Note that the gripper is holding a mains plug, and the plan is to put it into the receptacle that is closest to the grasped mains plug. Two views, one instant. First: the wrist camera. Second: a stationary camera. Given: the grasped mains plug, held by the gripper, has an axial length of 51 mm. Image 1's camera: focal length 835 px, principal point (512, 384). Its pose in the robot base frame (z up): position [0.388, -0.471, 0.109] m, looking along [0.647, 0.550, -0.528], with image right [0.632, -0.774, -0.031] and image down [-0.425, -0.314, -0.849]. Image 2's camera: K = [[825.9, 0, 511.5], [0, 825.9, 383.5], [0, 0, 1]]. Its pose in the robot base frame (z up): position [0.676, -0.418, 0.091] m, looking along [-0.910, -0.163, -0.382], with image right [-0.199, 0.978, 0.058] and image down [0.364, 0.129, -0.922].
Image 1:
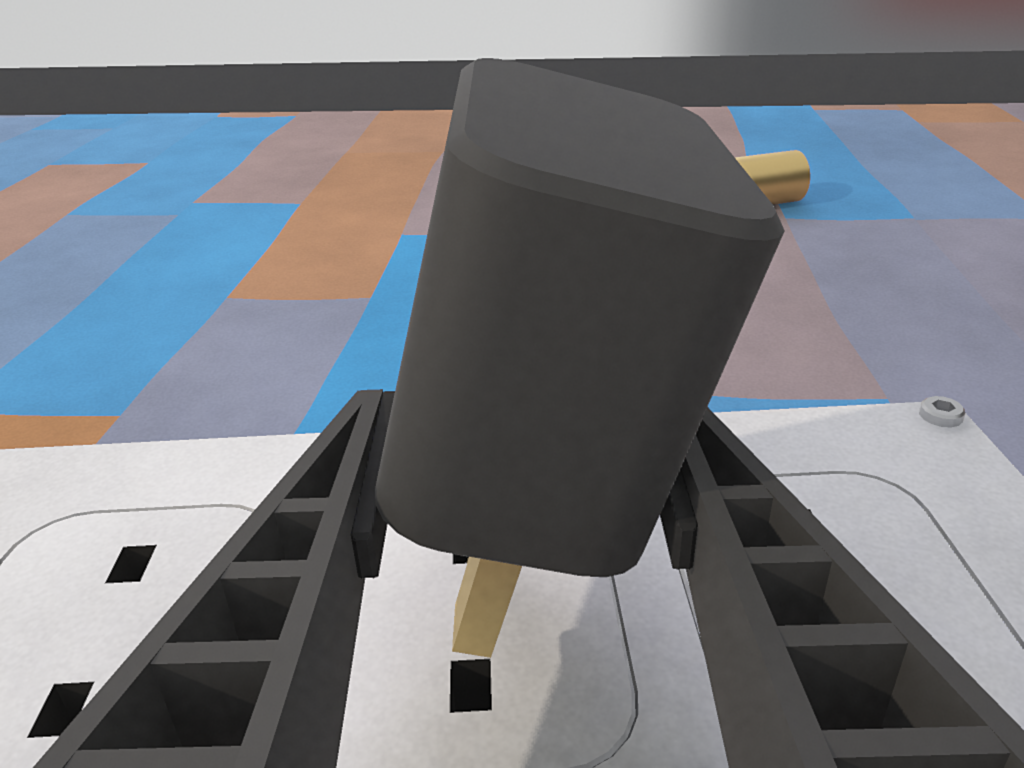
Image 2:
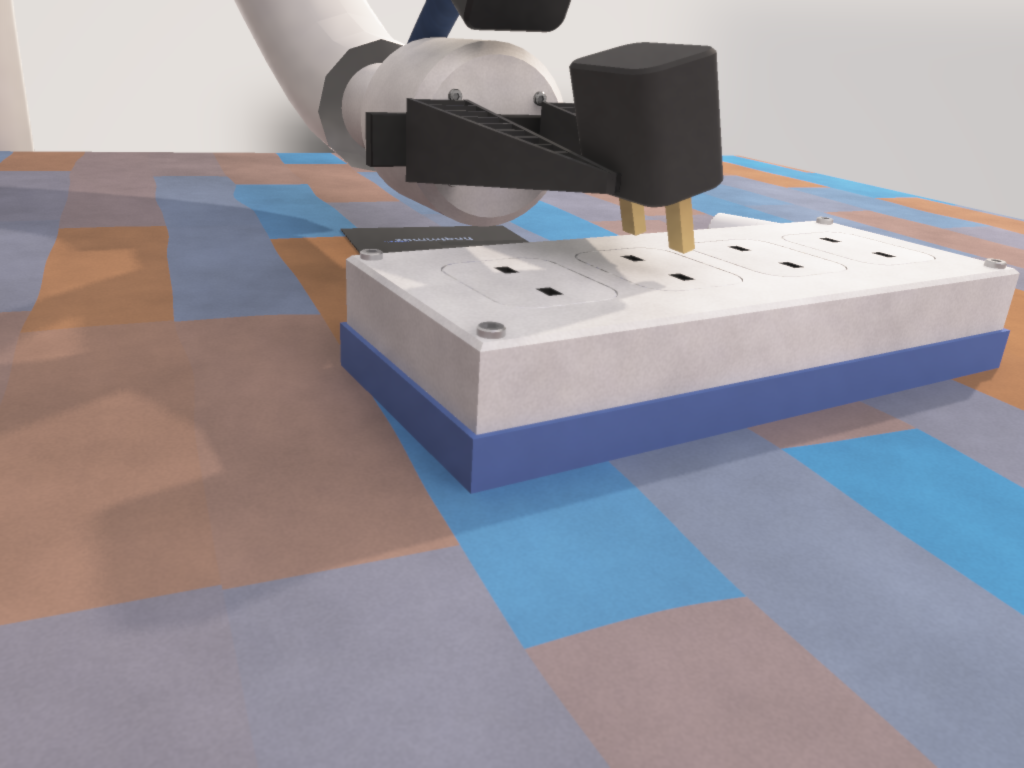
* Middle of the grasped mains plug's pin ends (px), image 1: (474, 559)
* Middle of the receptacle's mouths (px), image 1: (470, 608)
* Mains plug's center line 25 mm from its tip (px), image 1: (528, 378)
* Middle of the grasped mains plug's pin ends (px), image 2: (657, 240)
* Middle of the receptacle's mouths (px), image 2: (656, 267)
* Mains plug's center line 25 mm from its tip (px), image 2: (648, 154)
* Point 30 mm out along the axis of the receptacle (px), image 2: (669, 161)
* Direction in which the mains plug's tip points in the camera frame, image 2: [0.18, 0.85, 0.49]
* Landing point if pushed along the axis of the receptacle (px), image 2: (654, 267)
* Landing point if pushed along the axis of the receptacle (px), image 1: (478, 607)
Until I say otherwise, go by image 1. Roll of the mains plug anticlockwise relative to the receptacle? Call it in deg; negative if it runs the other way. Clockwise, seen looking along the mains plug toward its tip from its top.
-2
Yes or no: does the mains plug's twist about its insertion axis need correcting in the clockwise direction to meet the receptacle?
No
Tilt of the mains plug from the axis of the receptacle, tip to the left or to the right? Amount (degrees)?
16° left
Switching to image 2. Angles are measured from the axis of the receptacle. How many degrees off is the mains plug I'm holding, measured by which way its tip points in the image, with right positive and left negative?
12°
